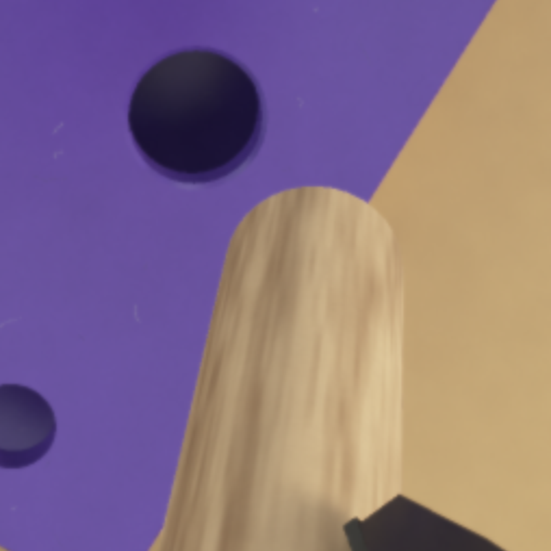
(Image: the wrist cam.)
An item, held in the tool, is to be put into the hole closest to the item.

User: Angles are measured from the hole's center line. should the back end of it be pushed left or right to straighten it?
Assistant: right

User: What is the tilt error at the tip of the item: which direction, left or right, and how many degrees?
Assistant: Right, 8°

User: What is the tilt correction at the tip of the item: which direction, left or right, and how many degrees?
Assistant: Left, 8°

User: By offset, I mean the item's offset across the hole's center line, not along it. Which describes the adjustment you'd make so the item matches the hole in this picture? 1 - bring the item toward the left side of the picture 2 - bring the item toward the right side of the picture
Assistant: 1

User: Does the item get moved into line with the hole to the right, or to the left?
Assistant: left

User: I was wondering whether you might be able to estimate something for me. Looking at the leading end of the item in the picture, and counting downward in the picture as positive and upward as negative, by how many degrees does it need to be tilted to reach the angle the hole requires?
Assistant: +7°
